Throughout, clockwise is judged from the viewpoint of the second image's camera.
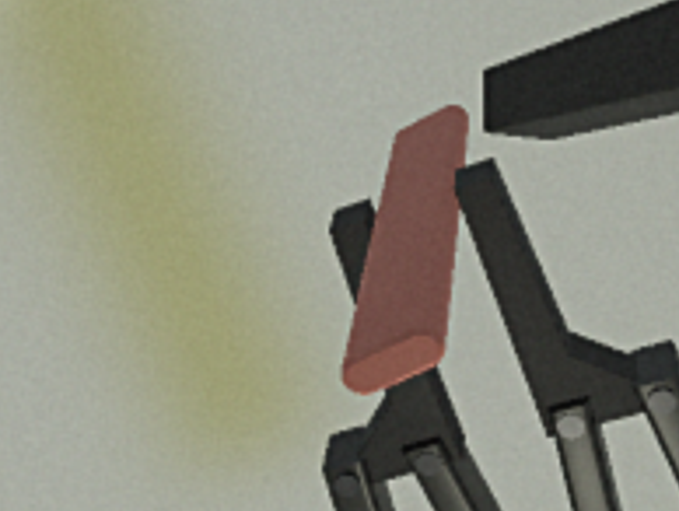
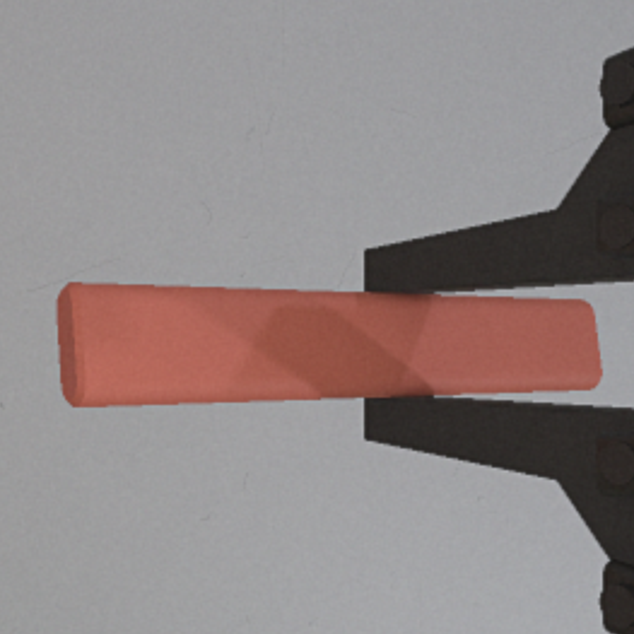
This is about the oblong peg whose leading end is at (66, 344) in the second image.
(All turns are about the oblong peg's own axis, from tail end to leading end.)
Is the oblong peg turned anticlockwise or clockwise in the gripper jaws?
Anticlockwise
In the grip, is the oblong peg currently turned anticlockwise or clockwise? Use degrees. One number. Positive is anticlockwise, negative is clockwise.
9
